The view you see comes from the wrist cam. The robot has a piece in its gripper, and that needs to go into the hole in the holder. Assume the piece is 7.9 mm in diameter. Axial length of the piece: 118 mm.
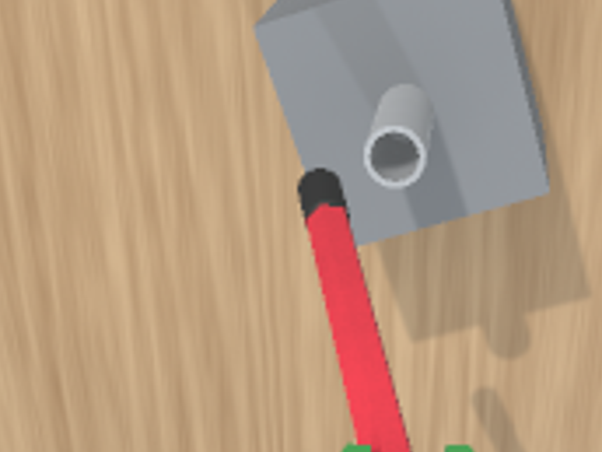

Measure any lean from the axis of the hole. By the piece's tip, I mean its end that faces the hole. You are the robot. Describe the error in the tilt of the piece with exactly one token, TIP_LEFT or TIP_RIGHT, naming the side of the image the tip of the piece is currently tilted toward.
TIP_LEFT
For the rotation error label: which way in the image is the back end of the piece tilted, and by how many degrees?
Right, 19°
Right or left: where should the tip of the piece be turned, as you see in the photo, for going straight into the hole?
right
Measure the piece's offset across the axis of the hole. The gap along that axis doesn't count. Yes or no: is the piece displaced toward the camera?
No
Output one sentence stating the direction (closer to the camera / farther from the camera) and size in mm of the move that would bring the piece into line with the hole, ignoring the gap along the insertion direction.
Move it 4.3 mm closer to the camera.
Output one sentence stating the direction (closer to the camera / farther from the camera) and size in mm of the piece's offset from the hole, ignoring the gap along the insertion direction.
The piece is 4.3 mm farther from the camera.
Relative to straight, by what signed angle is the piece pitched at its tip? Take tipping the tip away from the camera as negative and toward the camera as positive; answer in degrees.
+10°
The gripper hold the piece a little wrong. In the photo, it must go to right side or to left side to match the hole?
Right side
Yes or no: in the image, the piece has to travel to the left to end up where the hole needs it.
No
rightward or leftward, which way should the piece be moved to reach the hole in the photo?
rightward
